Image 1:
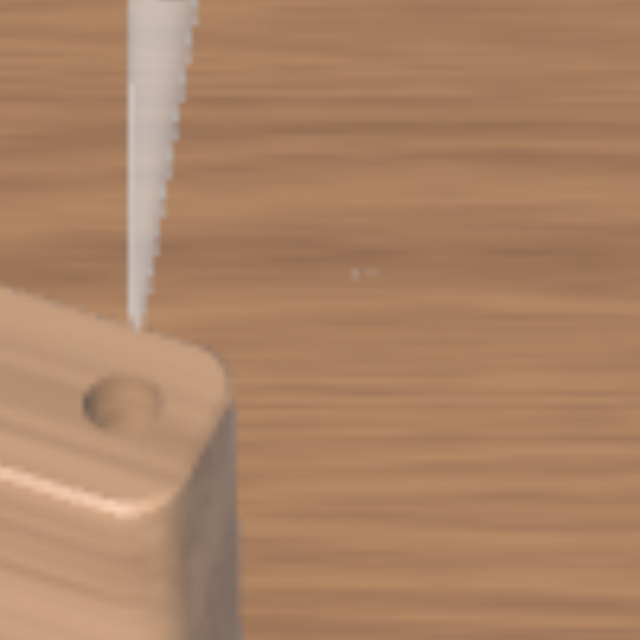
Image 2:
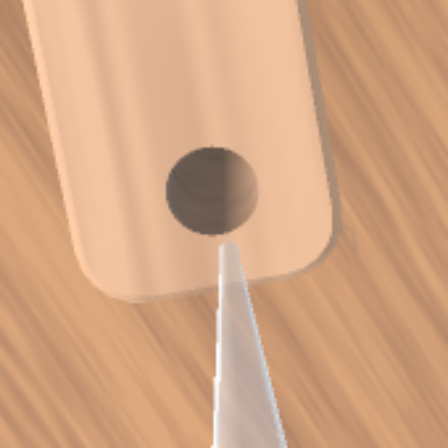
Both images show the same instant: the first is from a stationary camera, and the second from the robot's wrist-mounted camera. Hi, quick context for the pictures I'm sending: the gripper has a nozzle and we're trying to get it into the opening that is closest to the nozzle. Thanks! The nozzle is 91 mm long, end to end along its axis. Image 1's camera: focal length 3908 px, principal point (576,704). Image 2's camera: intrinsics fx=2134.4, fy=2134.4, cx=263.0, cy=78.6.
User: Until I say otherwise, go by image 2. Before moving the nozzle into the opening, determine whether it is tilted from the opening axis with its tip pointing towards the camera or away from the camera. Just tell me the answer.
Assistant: Towards
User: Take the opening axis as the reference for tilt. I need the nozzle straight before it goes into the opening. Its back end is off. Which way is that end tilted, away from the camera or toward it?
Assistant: Away from the camera.
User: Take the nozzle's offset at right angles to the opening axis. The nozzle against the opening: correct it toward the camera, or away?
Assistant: toward the camera
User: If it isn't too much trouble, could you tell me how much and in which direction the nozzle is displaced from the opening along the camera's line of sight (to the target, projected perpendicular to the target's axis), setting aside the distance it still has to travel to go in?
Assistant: 1.2 mm away from the camera
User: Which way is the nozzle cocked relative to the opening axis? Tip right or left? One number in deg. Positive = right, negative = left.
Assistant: -2
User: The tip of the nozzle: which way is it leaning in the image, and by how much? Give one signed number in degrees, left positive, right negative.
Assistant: 2°
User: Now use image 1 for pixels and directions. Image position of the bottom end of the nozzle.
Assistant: (136,324)
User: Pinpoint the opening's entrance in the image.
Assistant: (123,403)
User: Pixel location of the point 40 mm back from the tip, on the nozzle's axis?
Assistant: (159,29)
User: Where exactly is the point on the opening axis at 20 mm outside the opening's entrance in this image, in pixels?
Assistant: (114,266)
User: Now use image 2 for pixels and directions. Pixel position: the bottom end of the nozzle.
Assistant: (228,248)
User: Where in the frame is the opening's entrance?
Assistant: (212,191)
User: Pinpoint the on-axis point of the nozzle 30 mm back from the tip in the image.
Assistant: (248,434)
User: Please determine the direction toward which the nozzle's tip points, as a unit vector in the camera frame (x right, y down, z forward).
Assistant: [-0.06, -0.34, 0.94]
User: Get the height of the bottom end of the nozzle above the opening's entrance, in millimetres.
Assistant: 11.1 mm
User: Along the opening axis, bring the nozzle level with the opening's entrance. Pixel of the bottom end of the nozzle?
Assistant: (228,204)
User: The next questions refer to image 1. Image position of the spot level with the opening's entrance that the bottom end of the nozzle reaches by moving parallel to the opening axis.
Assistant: (140,399)
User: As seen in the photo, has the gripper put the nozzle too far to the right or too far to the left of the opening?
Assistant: It has put it too far to the right.
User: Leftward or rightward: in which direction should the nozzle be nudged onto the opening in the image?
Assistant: Leftward
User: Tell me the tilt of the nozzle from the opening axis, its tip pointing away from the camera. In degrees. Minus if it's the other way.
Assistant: 1
